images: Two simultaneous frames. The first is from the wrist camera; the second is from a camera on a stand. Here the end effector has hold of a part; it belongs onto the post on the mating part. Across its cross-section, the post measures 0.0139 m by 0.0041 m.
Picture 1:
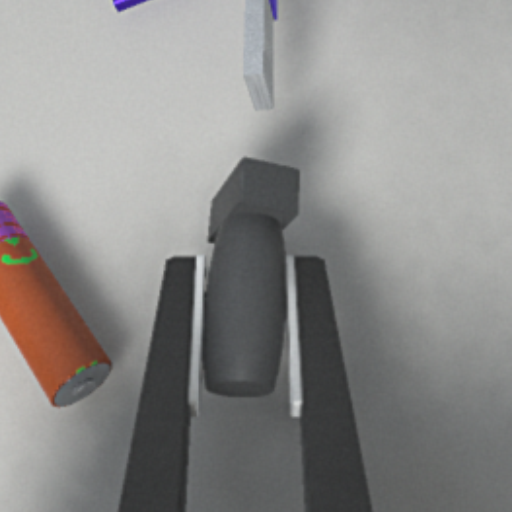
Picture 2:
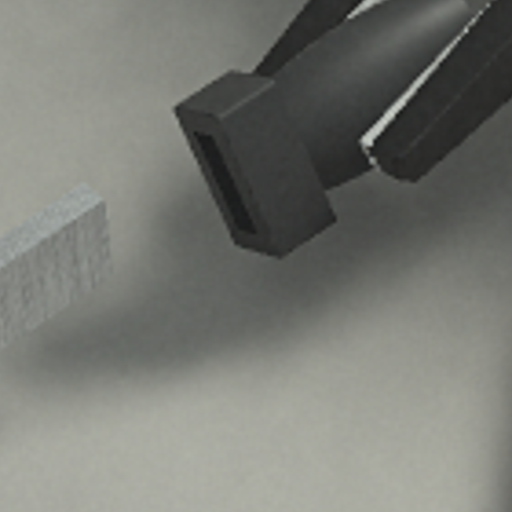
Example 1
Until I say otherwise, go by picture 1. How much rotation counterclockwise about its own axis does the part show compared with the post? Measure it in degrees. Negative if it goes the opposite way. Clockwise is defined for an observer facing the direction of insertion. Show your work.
Across its leading end, its midline runs from (225, 179) to (280, 191)
Matched to the post, that would run from (224, 186) to (282, 184)
So it's rolled about 30° clockwise
Answer: -30

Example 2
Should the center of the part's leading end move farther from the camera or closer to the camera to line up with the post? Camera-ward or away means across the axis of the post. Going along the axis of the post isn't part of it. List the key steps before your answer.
Picture 1: leading end at (253, 185), post at (258, 92)
Picture 2: leading end at (225, 183), post at (98, 229)
Let g be the gap along the axis, d the offset away from picture 1's camera, and s the offset to the right in picture 1
s ≈ -0.8 mm
In picture 1 it looks 19.0 mm out along the axis: 0.84 g + 0.55 d = 19.0
In picture 2 it looks 17.1 mm out along the axis: 0.92 g - 0.26 d - 0.3 s = 17.1
Solving: g = 19.6 mm, d = 4.6 mm
Answer: closer

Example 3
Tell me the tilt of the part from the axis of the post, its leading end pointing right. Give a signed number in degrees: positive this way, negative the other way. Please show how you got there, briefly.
Leading end at (253, 185)
30 mm back along its center line: (243, 330)
If it were straight, that would be at (251, 332)
The difference has a component of 7.7 px left
At about 5.42 px/mm, that's 7.7 / 5.42 = 1.4 mm
Its tail end leans asin(1.4 / 30) = 3° that way, so its leading end points right
Answer: 3

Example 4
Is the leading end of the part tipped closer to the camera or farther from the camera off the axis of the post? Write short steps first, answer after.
Leading end at (253, 185)
30 mm back along its center line: (243, 330)
If it were straight, that would be at (251, 332)
The difference has a component of 1.4 px closer to the camera
At about 1.32 px/mm, that's 1.4 / 1.32 = 1.1 mm
Its tail end leans asin(1.1 / 30) = 2° that way, so its leading end points farther from the camera
Answer: farther

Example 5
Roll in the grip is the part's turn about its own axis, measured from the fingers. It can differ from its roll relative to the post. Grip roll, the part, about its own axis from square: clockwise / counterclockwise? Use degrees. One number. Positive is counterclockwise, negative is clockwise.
-19

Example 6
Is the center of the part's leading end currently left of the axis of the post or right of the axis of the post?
left

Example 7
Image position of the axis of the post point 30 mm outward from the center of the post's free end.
(257, 223)

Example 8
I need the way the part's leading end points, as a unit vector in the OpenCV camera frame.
[0.07, -0.87, 0.50]

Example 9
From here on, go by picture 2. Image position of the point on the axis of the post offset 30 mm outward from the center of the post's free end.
(275, 113)

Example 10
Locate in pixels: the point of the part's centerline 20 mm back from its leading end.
(343, 106)

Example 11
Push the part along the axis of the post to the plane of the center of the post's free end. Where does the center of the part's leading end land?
(110, 260)

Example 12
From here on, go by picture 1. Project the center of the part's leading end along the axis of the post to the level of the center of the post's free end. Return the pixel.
(254, 104)
